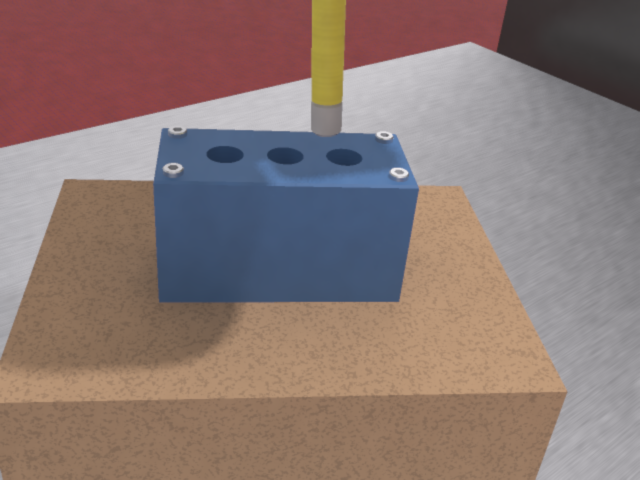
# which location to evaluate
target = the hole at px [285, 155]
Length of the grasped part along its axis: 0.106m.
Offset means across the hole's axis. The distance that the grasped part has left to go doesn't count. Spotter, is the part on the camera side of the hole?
Yes

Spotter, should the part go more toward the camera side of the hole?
No

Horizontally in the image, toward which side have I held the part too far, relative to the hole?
The right.

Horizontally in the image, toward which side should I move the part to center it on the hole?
The left.

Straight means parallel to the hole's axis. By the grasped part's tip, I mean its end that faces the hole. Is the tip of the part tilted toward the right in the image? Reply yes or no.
yes

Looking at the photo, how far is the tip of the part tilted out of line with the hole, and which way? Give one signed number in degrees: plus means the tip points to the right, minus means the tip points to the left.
4°
